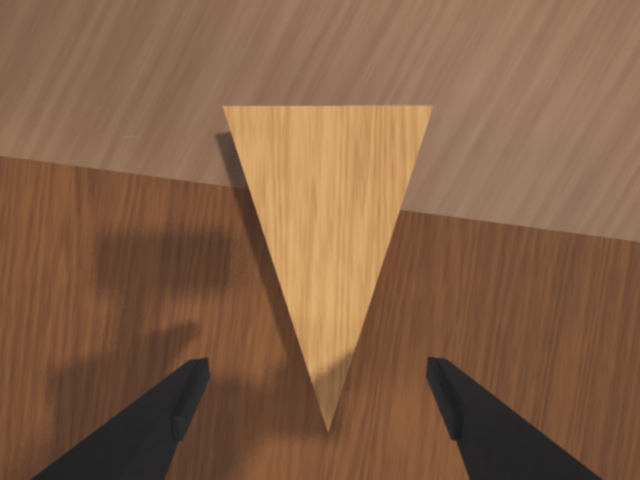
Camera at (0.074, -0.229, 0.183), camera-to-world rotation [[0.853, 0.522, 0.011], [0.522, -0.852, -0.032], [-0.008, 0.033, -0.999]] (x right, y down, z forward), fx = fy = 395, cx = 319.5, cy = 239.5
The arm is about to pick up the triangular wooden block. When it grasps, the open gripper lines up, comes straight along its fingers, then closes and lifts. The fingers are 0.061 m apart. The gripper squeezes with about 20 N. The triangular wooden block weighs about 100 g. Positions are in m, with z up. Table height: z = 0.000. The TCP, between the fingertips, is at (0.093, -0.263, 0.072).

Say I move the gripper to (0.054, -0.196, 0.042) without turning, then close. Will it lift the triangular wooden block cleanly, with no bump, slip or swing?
No.
